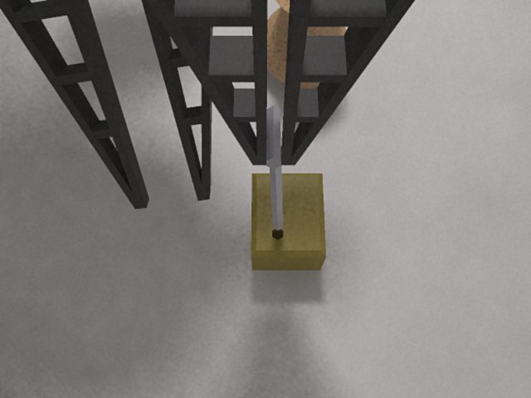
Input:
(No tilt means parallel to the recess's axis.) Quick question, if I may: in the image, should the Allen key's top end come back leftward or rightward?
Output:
It should come back 4° rightward.
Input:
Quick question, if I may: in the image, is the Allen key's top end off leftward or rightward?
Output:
It is off 4° leftward.
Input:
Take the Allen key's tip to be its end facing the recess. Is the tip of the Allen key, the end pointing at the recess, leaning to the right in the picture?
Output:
Yes
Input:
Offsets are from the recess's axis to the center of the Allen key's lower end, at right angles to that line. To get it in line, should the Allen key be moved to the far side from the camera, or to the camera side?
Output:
To the camera side, 1.1 mm.
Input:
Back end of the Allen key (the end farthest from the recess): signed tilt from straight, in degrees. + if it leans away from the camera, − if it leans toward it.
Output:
18°
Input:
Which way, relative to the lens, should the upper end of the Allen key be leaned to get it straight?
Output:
Toward the lens
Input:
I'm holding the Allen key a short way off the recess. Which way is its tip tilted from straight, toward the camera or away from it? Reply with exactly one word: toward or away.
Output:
toward
